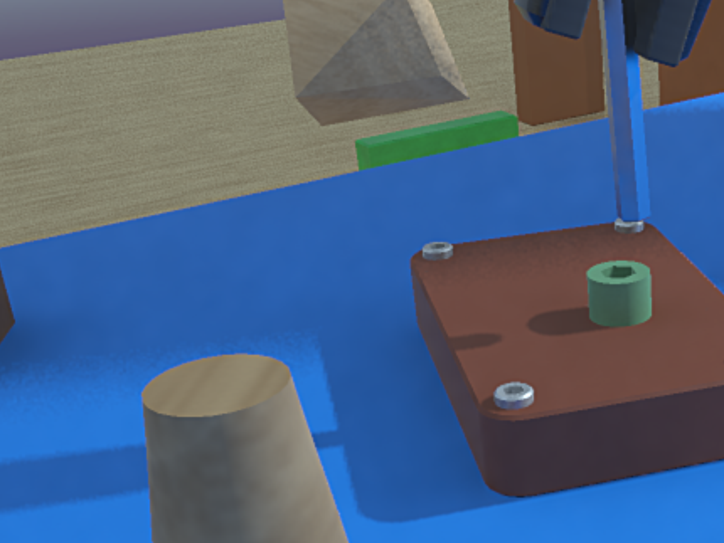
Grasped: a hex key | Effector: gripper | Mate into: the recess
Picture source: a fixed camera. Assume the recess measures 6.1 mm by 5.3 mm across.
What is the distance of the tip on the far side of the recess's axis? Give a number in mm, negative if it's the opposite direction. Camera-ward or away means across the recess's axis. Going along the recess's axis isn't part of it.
-2.2

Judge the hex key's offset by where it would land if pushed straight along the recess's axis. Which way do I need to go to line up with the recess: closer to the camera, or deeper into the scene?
Deeper into the scene.
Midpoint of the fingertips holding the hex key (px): (599, 41)
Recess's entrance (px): (618, 272)
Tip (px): (634, 217)
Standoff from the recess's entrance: 10.0 mm
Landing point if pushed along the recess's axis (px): (636, 276)
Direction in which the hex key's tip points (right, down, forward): [0.07, 0.88, 0.46]
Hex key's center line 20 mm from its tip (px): (623, 93)

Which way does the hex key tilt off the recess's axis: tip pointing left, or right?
Right

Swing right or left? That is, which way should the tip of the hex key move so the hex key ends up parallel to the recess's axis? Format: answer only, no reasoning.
Left
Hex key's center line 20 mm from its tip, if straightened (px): (628, 92)

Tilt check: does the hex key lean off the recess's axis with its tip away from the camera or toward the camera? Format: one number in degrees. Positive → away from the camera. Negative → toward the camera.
1
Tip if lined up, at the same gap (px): (615, 213)
